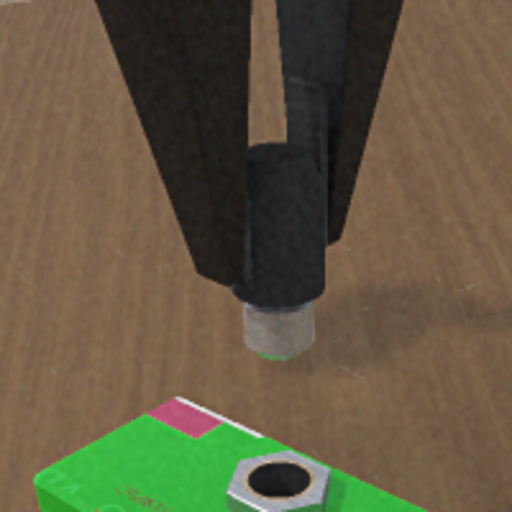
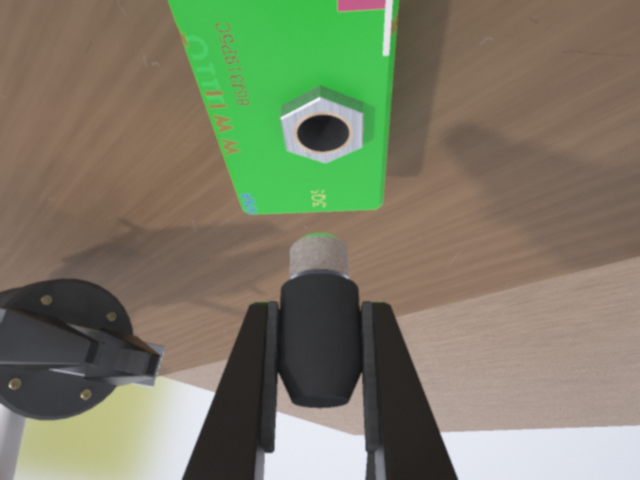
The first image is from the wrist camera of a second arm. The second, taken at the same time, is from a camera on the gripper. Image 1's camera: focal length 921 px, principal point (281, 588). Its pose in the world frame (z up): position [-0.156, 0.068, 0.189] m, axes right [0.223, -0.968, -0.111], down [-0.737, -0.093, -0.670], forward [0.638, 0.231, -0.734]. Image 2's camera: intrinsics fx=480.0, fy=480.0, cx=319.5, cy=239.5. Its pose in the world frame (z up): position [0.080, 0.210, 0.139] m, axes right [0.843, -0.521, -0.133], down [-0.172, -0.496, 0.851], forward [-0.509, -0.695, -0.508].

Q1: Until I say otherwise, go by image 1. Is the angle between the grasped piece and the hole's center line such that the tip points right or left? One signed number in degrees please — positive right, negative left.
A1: -0.1
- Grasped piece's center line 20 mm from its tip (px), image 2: (319, 313)
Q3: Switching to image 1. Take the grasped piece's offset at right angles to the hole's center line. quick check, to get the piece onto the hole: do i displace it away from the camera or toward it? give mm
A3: away from the camera, 2.7 mm
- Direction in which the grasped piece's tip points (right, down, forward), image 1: [0.02, 0.75, 0.66]
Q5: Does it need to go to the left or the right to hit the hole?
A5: left
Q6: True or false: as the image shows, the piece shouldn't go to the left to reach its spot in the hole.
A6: False
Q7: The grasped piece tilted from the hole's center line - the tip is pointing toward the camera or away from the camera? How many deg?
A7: 0.1 deg toward
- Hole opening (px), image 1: (279, 479)
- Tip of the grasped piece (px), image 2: (319, 243)
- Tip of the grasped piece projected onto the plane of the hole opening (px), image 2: (319, 139)
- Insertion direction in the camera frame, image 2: [0.00, -0.85, 0.52]
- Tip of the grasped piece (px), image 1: (279, 348)
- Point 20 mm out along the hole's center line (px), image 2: (323, 186)
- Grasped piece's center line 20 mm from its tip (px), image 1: (277, 259)
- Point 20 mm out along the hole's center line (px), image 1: (277, 410)
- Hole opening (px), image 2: (323, 133)
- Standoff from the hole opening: 37.2 mm
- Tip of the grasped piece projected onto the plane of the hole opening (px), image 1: (283, 485)
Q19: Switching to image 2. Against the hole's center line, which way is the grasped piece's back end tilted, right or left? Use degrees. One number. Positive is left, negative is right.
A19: -0.2
